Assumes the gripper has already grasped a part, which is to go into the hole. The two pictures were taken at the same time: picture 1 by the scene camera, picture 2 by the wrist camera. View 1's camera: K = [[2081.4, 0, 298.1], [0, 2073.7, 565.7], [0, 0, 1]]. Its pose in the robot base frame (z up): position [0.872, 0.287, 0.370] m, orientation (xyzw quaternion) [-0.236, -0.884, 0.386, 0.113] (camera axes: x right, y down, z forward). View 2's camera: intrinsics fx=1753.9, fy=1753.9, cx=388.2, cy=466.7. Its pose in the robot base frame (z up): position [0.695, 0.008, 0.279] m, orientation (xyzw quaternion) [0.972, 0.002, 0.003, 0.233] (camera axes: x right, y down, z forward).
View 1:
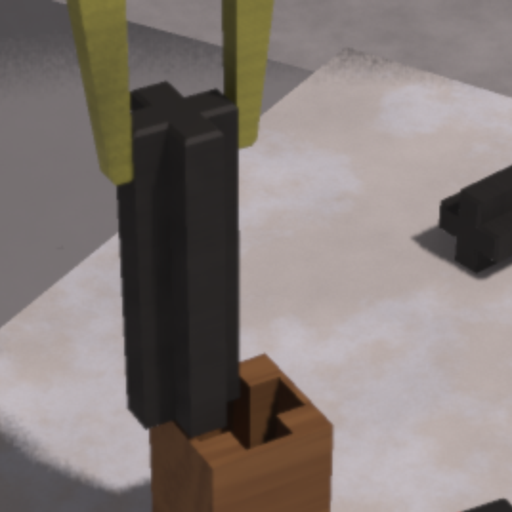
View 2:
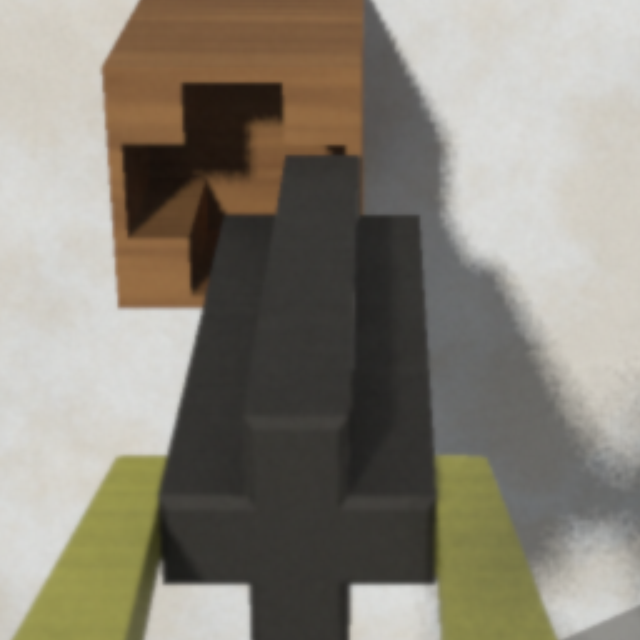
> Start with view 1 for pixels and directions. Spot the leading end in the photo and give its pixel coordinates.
(183, 406)
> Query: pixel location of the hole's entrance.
(239, 408)
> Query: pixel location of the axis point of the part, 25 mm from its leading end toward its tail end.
(181, 323)
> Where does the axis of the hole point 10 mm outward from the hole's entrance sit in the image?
(239, 376)
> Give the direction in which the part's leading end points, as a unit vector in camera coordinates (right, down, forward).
[-0.02, 0.74, 0.68]
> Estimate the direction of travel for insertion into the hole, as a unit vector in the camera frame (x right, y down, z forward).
[-0.02, 0.74, 0.68]
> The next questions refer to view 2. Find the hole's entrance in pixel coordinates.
(235, 192)
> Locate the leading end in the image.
(322, 246)
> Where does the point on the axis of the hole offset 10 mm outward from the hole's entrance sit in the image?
(229, 216)
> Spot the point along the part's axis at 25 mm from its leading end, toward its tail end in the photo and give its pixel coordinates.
(317, 315)
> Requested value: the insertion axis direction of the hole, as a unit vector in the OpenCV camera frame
[0.00, -0.45, 0.89]
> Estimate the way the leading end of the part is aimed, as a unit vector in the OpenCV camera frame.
[0.00, -0.45, 0.89]
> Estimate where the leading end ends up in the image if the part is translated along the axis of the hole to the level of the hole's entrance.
(322, 245)
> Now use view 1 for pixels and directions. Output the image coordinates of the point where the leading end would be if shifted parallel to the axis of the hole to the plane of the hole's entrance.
(183, 406)
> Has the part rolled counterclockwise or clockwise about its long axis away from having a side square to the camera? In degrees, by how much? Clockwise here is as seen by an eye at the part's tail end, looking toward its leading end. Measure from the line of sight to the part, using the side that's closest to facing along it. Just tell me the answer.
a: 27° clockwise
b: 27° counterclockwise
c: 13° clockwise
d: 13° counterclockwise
b
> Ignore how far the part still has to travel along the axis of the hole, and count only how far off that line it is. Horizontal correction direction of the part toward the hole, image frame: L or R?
R
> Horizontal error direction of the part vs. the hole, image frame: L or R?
L
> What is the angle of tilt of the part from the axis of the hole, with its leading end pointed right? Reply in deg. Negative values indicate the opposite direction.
0
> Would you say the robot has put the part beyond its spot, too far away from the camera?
Yes
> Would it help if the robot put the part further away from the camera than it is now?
No
